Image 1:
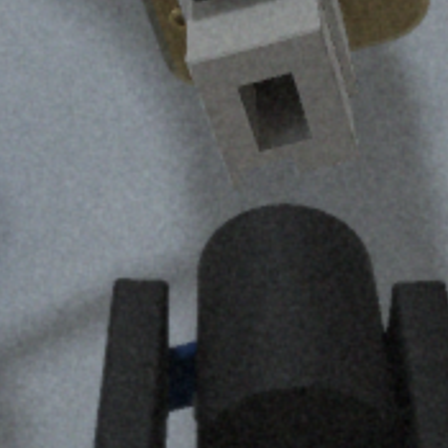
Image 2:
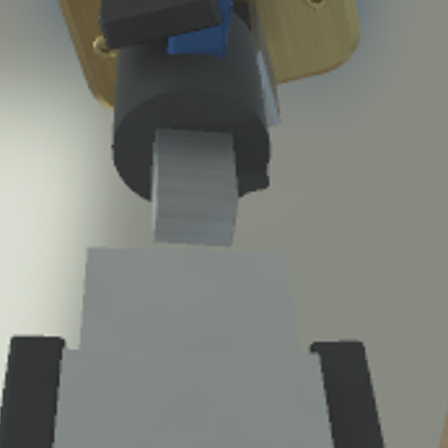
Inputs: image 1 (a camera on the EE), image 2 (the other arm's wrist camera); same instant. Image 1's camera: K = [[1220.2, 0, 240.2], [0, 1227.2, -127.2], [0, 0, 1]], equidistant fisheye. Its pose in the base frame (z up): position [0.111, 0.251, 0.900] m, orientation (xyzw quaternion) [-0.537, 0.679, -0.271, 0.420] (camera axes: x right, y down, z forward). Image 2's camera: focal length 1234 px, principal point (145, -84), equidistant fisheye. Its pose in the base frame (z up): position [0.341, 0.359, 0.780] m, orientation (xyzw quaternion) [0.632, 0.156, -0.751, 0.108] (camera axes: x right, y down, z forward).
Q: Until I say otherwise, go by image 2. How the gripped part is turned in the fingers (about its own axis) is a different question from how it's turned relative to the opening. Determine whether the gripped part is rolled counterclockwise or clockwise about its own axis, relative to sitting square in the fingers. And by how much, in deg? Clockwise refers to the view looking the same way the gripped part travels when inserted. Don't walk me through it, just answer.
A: 21 deg counterclockwise
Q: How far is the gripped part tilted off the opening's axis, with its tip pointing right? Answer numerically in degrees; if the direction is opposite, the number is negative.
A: 0
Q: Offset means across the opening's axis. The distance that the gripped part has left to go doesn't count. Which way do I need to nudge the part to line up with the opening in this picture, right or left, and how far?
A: Left, 1.7 mm
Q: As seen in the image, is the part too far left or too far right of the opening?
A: Too far right
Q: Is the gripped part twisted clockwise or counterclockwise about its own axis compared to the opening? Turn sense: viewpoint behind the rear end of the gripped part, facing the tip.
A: Counterclockwise
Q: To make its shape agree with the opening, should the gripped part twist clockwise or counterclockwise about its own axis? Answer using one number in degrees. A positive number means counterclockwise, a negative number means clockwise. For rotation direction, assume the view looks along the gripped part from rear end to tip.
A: -4
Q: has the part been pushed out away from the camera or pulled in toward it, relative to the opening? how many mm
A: pulled in toward the camera, 0.7 mm
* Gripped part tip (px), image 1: (278, 194)
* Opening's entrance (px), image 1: (275, 113)
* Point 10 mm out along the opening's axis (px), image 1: (279, 154)
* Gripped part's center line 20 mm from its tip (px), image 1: (287, 299)
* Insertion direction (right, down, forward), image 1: [-0.02, -0.36, 0.93]
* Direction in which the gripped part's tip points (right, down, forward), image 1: [-0.02, -0.36, 0.93]
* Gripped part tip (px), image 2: (194, 223)
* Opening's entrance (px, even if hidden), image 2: (182, 311)
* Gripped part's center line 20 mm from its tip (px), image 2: (190, 138)
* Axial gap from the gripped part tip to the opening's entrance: 16.0 mm
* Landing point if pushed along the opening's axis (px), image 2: (198, 306)
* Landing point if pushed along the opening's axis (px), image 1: (272, 124)
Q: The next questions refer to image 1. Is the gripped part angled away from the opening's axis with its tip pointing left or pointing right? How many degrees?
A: 0 deg
